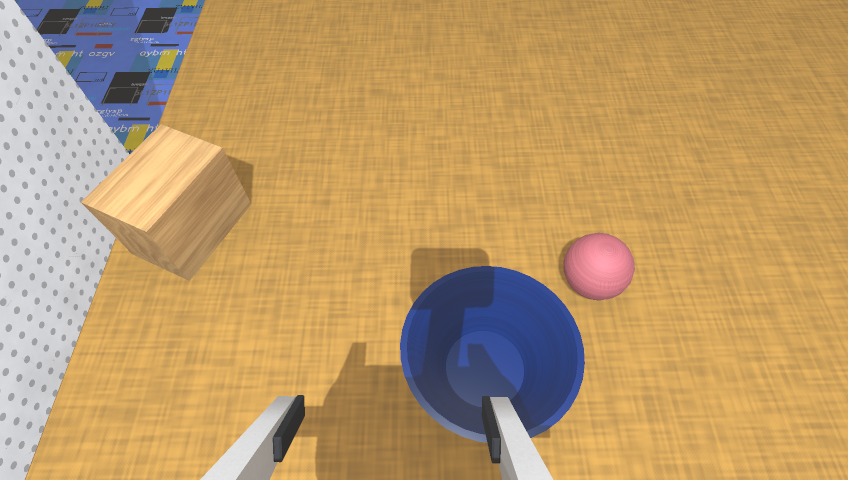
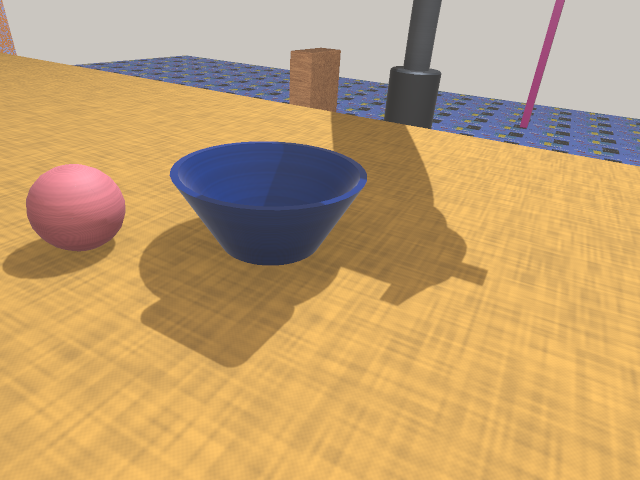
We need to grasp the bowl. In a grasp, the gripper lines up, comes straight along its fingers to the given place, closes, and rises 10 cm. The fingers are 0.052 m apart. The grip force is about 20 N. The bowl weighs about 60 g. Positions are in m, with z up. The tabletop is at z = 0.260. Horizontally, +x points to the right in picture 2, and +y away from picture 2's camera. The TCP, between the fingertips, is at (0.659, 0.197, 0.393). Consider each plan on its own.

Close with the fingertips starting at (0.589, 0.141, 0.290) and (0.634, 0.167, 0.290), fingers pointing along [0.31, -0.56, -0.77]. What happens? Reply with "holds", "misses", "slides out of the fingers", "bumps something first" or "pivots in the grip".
bumps something first

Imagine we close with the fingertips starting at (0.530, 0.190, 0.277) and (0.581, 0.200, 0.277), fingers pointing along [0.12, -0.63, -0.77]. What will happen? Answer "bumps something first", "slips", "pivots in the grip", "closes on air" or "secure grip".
bumps something first
